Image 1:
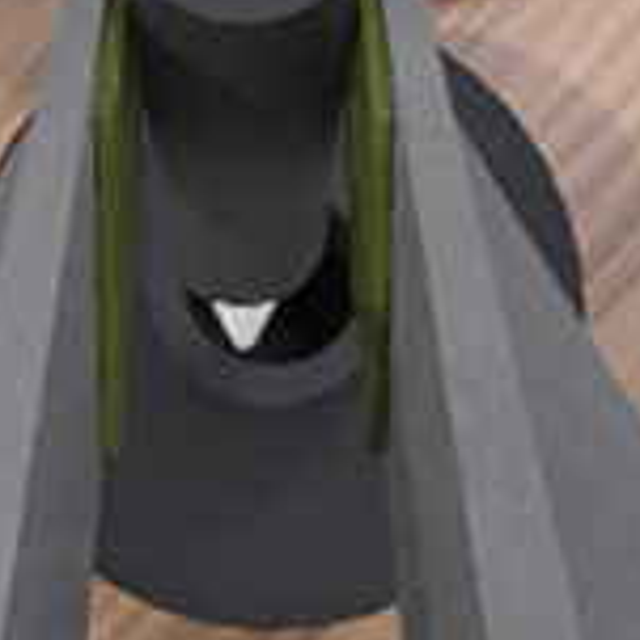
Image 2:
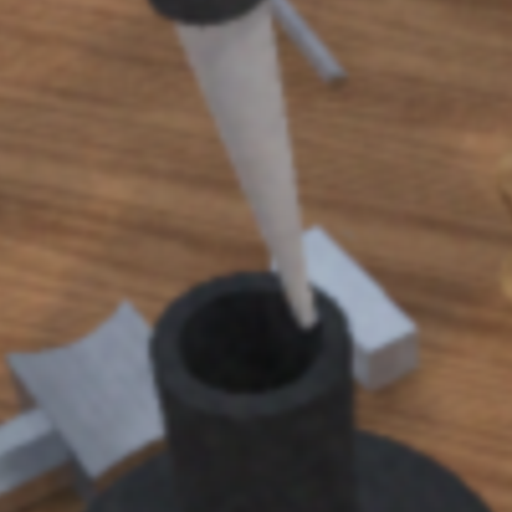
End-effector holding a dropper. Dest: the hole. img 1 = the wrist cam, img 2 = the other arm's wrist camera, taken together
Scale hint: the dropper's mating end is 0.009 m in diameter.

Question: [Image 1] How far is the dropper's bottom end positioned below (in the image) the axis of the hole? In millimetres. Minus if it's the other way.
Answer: +5.9

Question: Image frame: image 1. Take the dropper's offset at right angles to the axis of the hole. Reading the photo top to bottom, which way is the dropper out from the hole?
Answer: Toward the bottom

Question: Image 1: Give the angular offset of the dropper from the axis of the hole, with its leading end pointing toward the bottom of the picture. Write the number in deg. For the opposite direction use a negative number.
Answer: +8

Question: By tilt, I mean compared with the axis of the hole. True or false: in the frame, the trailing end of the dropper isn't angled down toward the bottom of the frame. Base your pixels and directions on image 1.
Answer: True

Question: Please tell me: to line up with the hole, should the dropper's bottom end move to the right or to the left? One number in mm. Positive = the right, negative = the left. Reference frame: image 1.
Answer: +2.5

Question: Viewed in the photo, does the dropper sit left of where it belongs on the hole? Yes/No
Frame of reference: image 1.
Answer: Yes
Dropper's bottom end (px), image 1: [244, 338]
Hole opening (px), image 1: [272, 273]
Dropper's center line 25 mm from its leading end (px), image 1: [243, 279]
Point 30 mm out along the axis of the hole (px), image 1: [273, 247]
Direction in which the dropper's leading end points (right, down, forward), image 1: [0.00, 0.39, 0.92]
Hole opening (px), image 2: [250, 340]
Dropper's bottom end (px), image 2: [306, 320]
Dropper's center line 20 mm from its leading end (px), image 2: [269, 185]
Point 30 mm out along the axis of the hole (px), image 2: [225, 121]
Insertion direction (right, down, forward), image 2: [0.00, 0.64, 0.77]
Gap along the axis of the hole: 3.0 mm
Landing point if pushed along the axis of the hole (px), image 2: [308, 338]
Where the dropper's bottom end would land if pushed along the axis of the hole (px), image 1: [244, 339]
